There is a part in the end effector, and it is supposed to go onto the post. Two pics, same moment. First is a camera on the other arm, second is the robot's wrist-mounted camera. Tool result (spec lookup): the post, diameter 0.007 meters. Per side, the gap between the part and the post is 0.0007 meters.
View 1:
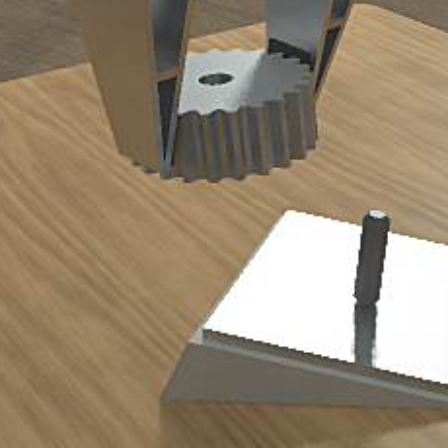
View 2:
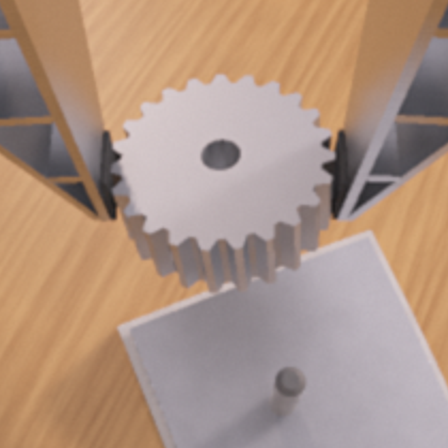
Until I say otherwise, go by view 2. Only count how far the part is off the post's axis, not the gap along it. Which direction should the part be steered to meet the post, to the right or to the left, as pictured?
It should be steered to the right.

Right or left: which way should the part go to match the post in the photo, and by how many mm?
Right, 19 mm

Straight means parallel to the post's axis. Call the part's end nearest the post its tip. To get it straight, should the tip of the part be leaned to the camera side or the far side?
Lean it 8° to the far side.

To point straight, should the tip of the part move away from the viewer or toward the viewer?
away

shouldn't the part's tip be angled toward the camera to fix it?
no

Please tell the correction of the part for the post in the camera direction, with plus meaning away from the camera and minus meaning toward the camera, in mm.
-37 mm

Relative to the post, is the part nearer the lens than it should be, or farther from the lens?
Farther

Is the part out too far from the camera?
Yes

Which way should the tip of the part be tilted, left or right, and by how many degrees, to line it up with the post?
Left, 6 degrees

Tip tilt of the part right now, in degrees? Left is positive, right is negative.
-6°
